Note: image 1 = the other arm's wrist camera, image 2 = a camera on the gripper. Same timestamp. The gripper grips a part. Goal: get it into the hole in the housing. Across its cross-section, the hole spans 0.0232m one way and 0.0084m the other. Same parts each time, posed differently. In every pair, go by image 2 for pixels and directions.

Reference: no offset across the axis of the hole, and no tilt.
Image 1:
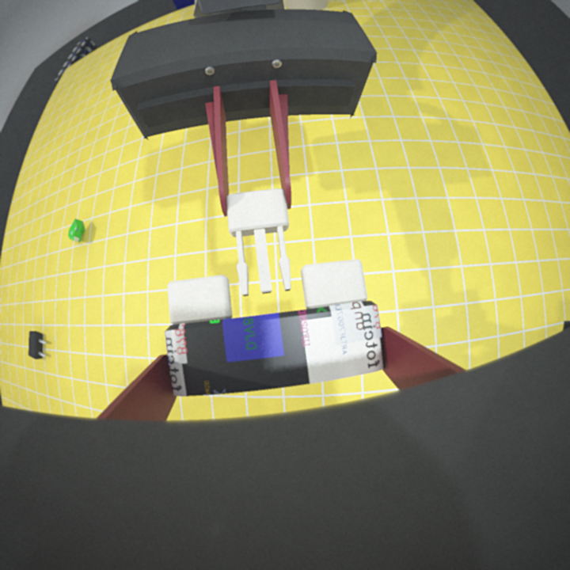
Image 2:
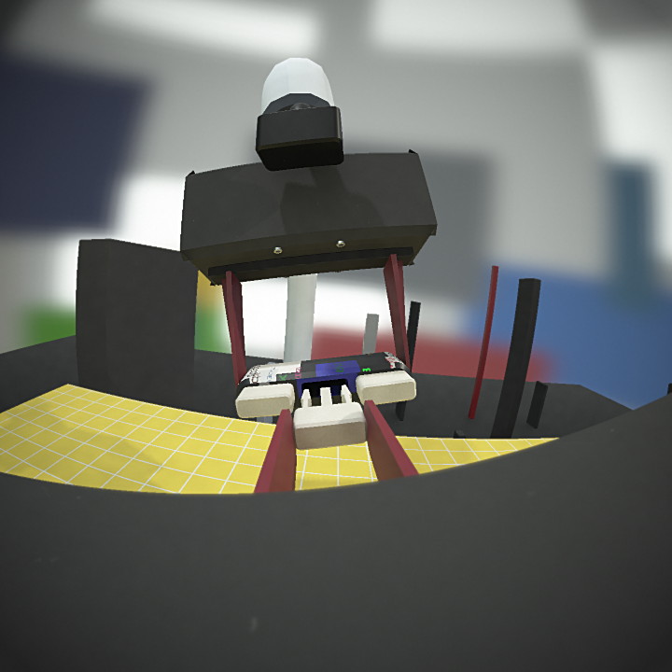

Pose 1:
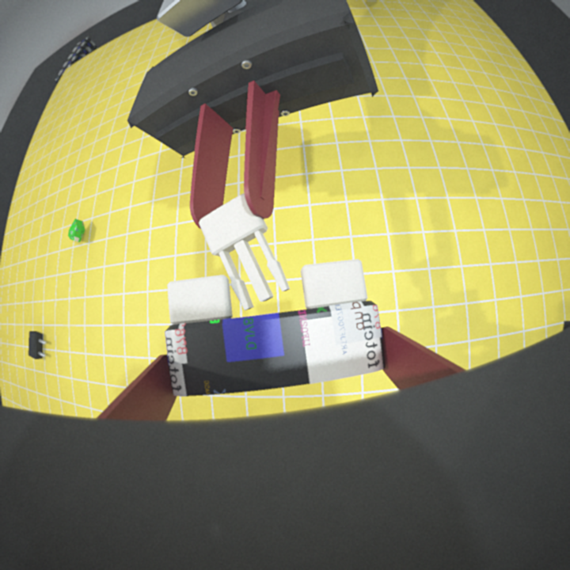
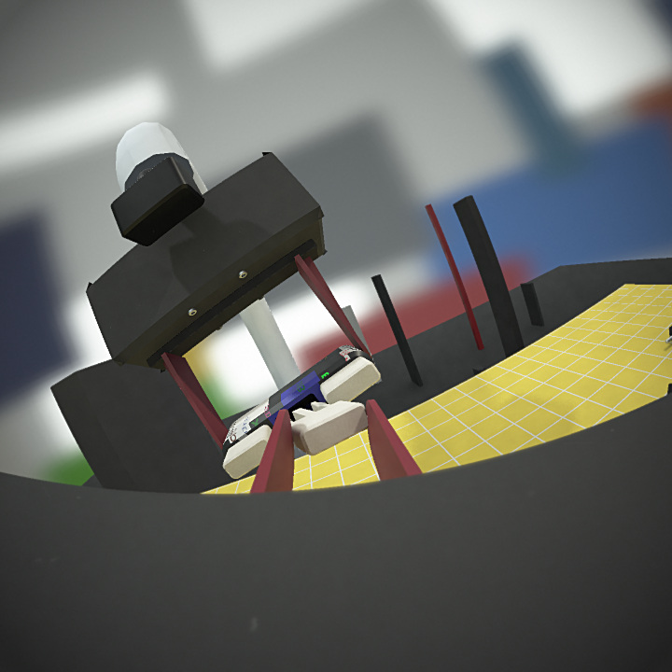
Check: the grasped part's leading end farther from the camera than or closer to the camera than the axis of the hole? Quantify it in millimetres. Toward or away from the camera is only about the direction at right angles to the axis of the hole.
0 mm
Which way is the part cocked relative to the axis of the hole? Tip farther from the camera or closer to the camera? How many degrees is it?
9 deg farther
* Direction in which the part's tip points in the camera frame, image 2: [-0.40, 0.13, 0.91]

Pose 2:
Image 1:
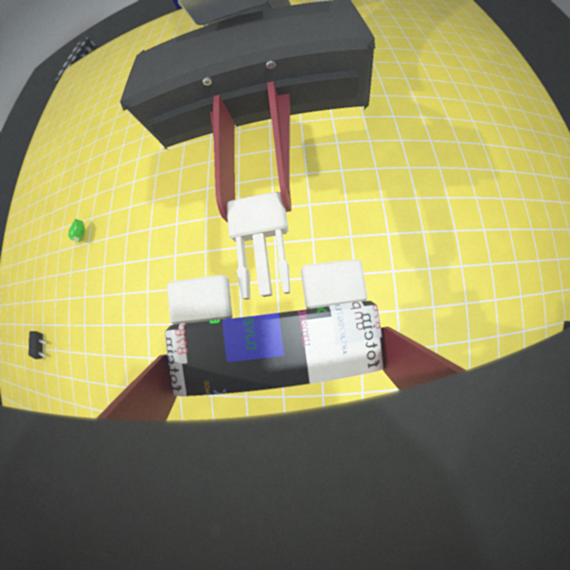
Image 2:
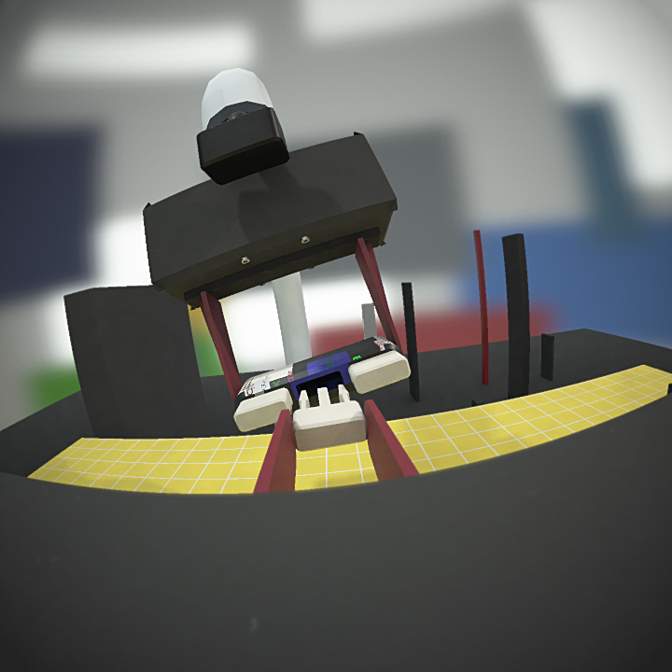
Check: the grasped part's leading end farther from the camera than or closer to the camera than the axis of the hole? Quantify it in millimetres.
2 mm farther
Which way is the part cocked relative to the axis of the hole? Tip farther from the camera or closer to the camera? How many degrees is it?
0 deg
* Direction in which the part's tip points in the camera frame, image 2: [-0.10, -0.15, 0.98]
